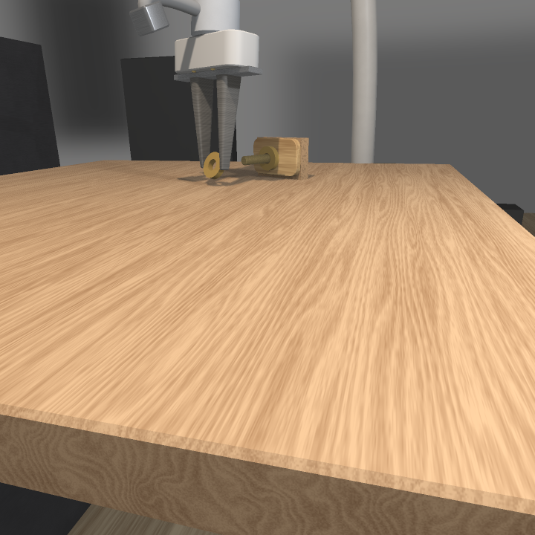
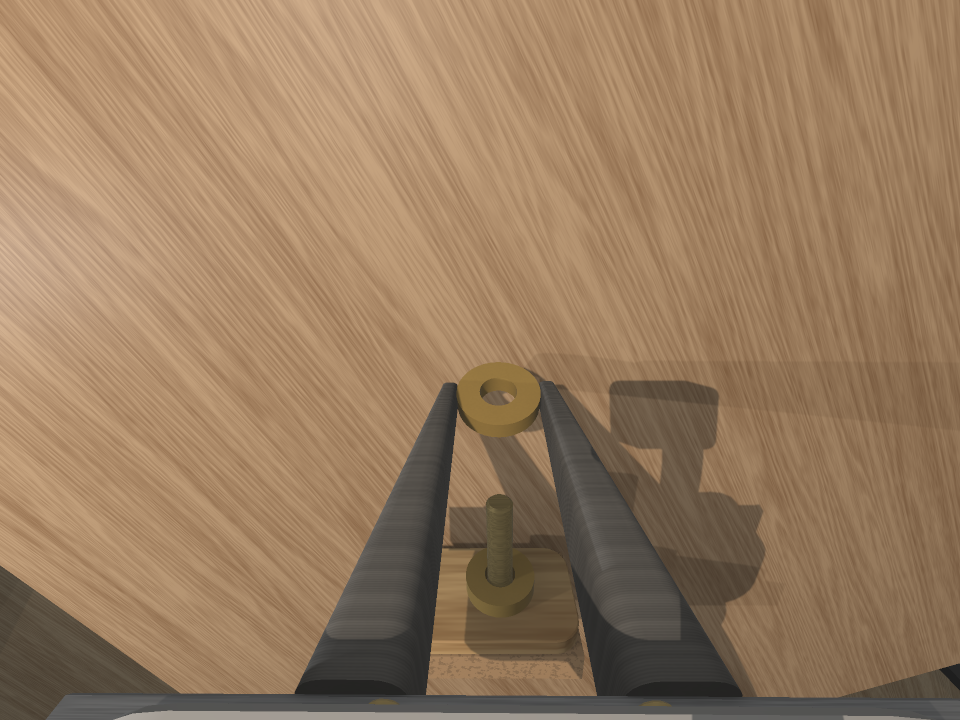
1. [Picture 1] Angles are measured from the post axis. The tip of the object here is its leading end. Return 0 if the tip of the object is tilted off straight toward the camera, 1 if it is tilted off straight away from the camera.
1
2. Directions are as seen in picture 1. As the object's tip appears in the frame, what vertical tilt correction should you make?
Tip tilted up
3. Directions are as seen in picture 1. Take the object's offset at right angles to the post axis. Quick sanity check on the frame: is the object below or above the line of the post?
Below
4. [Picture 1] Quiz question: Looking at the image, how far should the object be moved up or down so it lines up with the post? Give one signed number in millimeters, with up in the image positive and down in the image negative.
+3.8 mm
